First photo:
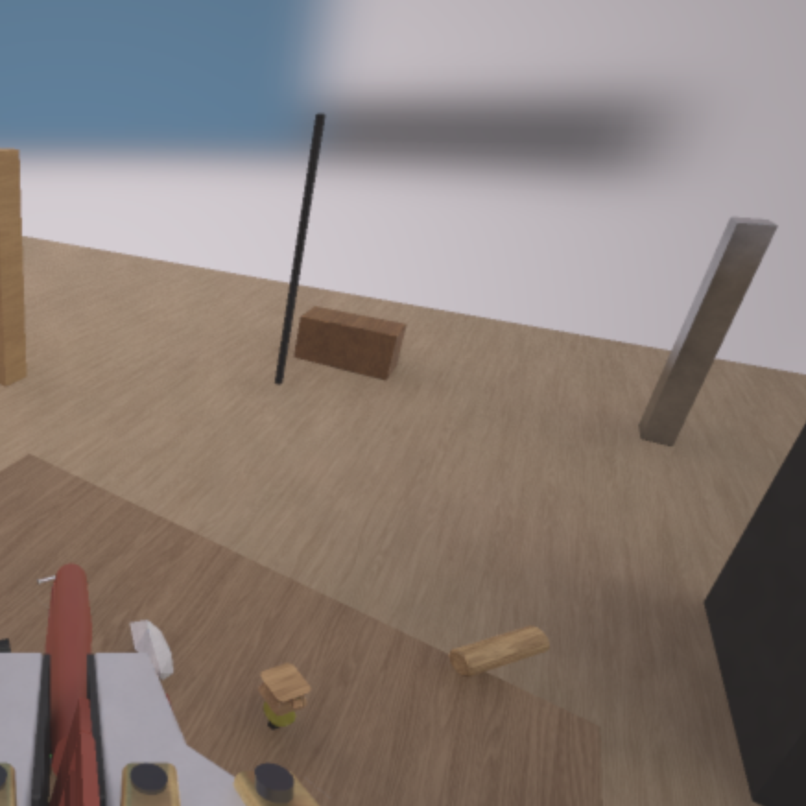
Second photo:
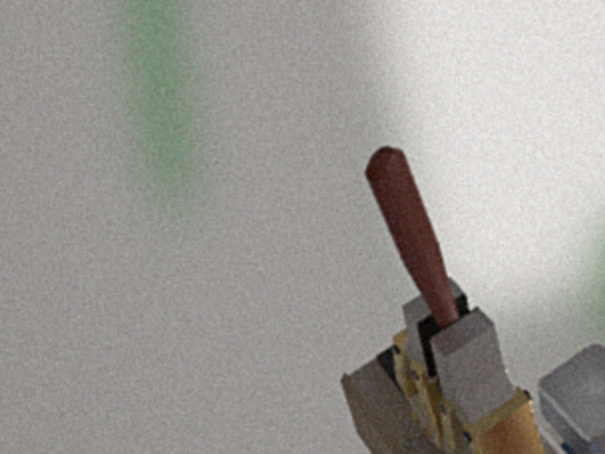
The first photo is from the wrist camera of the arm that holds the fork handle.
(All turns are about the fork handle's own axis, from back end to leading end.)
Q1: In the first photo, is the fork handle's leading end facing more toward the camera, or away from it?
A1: Away
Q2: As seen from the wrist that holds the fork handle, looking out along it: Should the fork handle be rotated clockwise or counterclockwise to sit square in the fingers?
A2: Counterclockwise
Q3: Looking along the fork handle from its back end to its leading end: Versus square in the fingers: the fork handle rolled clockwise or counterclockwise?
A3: Clockwise
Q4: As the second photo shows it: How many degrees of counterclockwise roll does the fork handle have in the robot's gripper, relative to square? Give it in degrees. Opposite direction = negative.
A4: 17.0
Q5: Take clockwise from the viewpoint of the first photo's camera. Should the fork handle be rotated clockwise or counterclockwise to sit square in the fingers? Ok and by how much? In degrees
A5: Counterclockwise, 17.0°
